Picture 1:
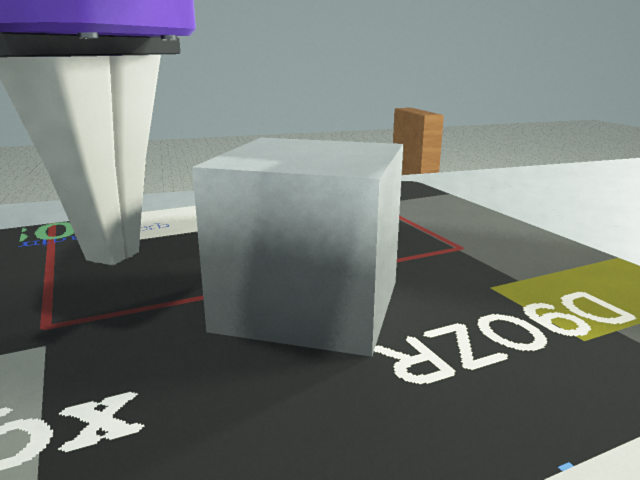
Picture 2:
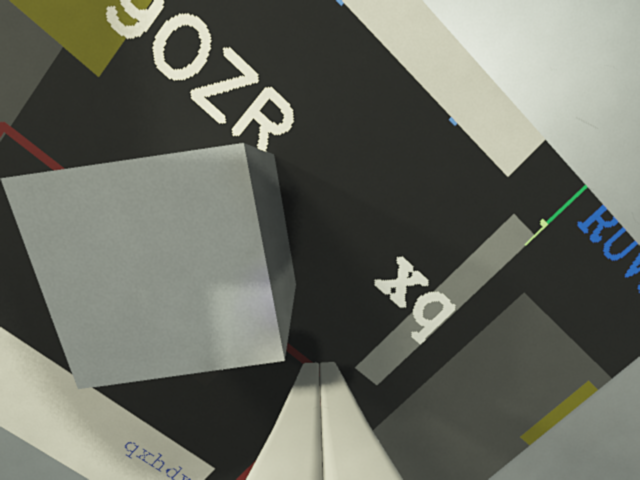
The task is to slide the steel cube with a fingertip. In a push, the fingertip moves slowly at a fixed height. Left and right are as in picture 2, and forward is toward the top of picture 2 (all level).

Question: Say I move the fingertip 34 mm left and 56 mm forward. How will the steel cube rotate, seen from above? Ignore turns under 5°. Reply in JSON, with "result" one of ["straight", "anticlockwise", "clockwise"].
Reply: {"result": "anticlockwise"}

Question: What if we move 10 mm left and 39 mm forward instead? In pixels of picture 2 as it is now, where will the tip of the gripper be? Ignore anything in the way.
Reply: [293, 286]
